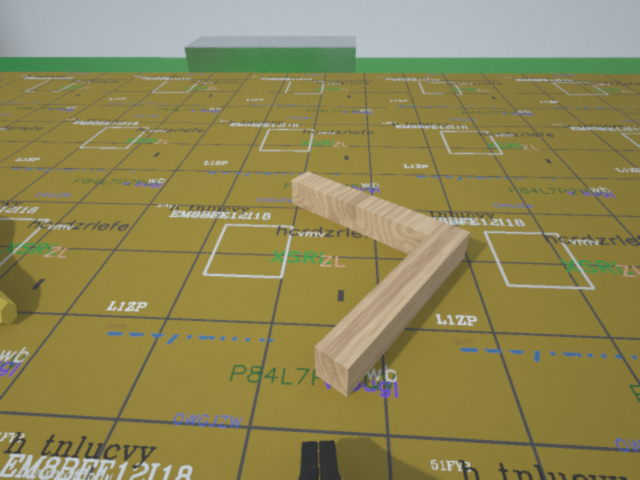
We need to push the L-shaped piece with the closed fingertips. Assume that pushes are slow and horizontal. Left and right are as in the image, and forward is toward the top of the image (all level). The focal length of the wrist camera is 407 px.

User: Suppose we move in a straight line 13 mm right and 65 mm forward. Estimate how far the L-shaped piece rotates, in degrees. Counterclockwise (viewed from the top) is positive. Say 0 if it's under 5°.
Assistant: 0

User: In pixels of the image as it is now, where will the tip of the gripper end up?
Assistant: [349, 305]
